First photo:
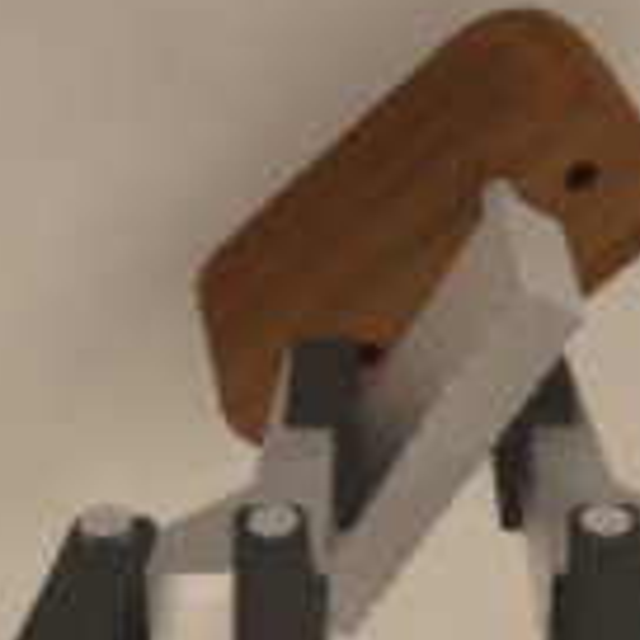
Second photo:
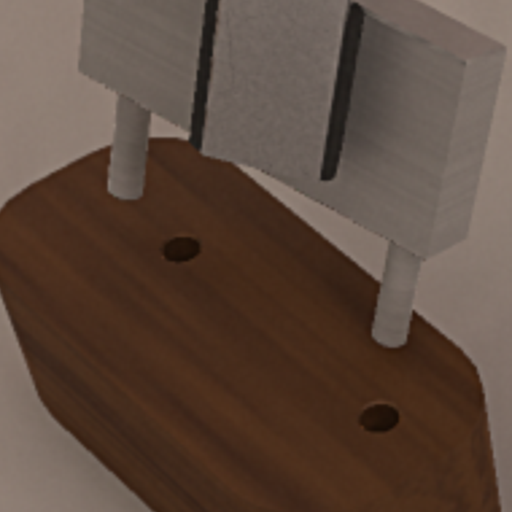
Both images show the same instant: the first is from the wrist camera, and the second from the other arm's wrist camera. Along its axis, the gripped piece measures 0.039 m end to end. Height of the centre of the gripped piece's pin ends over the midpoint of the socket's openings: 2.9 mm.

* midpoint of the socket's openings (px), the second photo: (277,329)

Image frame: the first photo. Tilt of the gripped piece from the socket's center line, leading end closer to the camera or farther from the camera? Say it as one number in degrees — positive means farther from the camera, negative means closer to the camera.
20

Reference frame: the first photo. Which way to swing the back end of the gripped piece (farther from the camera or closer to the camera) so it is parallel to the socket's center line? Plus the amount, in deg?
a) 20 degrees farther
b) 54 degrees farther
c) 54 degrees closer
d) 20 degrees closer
a
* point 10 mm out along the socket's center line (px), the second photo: (261,265)
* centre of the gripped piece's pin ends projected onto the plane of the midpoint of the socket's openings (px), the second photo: (259,285)
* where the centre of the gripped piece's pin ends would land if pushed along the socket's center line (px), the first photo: (414,294)
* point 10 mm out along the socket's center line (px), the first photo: (492,320)
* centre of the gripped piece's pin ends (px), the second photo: (254,267)

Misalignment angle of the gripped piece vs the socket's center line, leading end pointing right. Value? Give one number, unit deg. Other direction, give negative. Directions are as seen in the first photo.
8

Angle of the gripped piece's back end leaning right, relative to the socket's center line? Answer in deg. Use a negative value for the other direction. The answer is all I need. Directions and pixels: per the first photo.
-8
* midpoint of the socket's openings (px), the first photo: (469,270)
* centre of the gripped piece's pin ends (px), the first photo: (420,309)
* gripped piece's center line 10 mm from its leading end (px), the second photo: (265,192)

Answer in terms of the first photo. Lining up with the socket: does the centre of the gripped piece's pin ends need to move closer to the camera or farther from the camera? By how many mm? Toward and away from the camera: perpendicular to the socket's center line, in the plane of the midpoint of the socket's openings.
0 mm

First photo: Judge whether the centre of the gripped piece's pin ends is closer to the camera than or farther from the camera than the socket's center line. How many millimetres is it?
0 mm
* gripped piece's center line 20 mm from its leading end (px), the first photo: (424,387)

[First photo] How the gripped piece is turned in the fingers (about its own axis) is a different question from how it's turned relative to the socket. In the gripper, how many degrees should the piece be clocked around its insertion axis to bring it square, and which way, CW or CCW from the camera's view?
30° CCW

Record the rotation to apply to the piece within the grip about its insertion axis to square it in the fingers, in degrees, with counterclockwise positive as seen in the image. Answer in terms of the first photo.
+30°

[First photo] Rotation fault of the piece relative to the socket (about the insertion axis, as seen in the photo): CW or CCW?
CCW

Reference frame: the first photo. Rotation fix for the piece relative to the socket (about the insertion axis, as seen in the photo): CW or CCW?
CW

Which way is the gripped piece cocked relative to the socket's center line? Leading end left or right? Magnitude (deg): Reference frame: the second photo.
19 degrees left

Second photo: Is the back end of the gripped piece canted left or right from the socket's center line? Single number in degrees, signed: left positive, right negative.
-19

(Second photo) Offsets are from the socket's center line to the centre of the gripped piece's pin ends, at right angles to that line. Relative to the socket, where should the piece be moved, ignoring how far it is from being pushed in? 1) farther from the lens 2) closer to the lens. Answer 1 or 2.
2

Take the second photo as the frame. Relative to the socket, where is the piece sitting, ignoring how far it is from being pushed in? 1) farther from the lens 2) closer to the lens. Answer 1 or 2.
1
